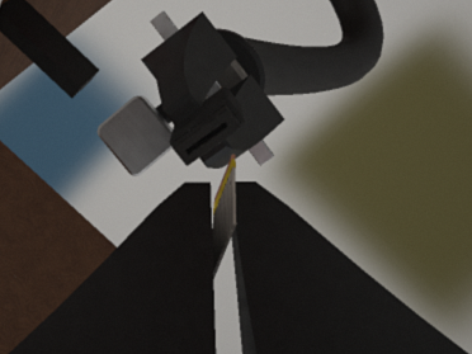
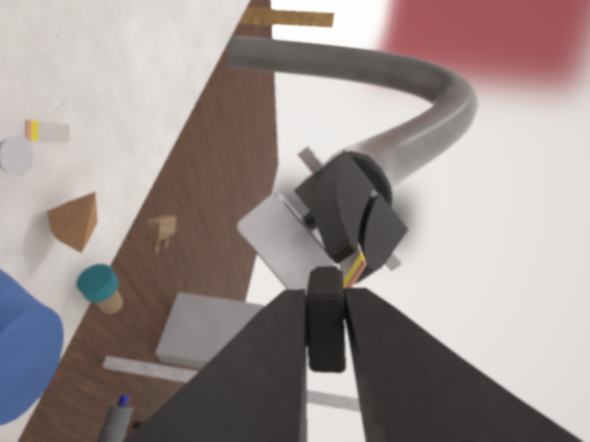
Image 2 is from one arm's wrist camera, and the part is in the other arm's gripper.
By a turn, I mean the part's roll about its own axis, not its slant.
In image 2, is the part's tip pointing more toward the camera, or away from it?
Toward

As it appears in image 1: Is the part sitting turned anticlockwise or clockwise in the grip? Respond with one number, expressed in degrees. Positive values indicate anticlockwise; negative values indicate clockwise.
-22
